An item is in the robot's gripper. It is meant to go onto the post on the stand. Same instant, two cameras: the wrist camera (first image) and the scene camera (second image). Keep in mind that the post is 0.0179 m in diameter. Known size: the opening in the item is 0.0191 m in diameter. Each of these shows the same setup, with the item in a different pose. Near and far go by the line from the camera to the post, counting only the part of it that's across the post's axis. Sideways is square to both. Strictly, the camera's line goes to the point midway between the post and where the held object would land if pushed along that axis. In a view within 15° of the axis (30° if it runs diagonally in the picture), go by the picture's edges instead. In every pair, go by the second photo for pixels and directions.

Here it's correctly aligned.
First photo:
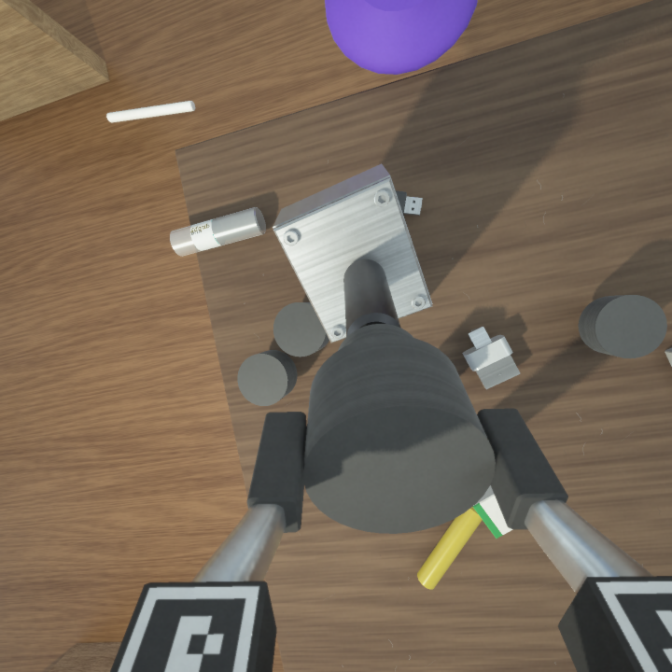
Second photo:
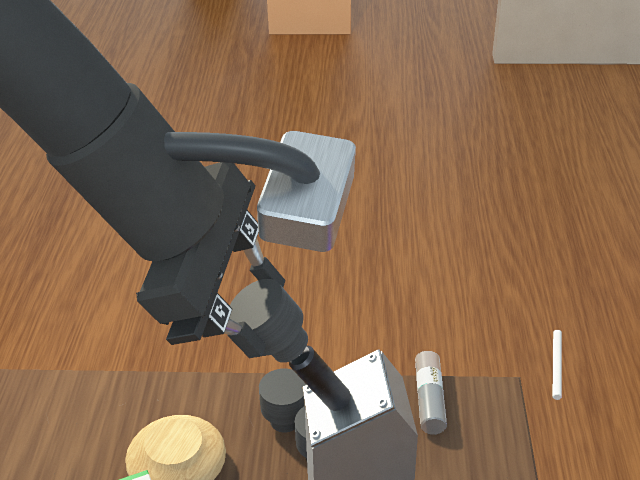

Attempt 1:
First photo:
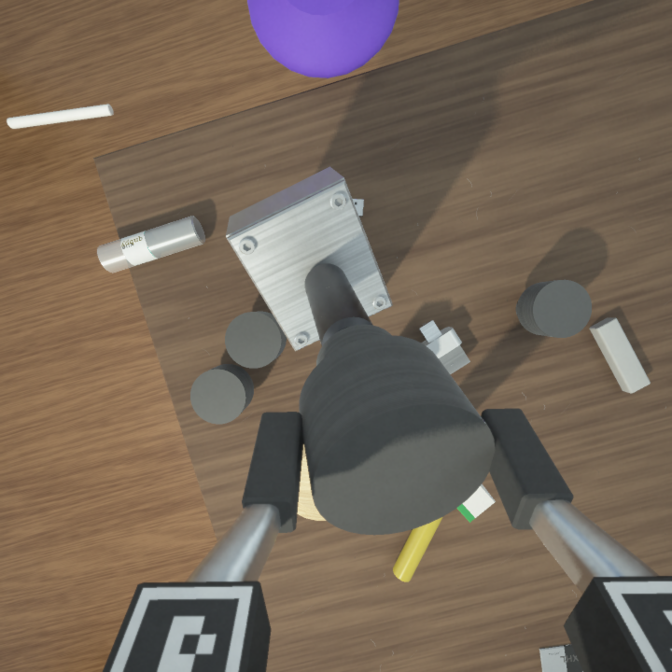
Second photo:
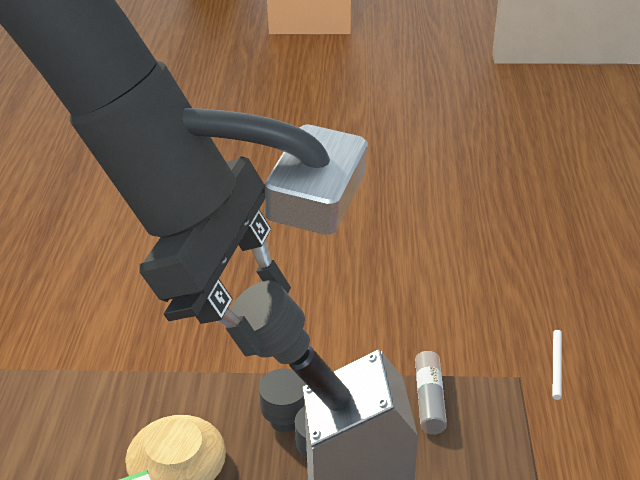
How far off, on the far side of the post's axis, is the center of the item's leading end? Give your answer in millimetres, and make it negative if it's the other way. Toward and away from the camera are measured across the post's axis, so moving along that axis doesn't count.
-0.1
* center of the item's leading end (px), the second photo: [292, 347]
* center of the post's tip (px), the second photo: [299, 355]
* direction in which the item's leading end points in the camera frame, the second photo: [0.50, 0.64, 0.58]
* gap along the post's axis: 8.8 mm

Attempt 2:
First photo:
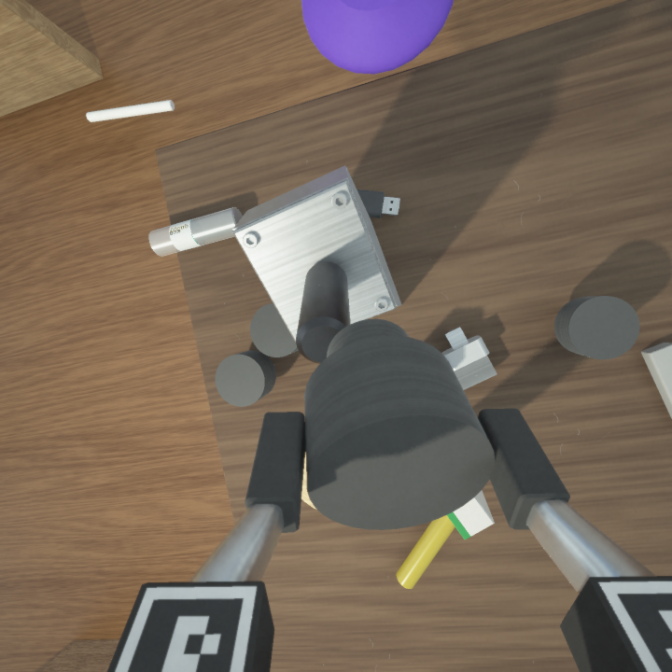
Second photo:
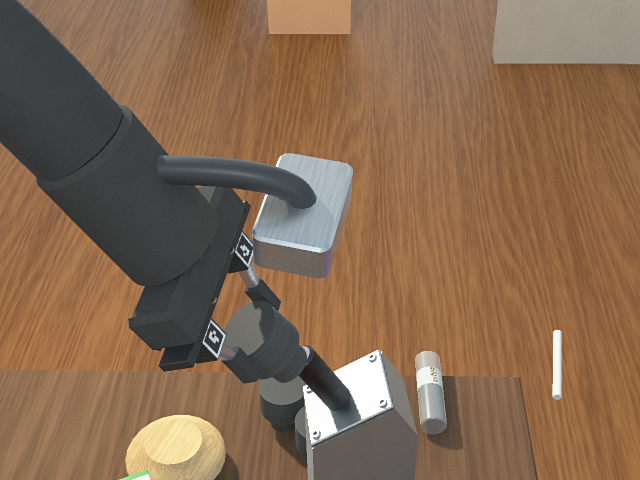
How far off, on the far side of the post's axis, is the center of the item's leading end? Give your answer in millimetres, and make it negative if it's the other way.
-11.5
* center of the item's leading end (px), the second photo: [290, 364]
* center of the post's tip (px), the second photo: [299, 355]
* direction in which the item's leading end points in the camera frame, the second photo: [0.57, 0.56, 0.60]
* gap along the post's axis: 9.9 mm
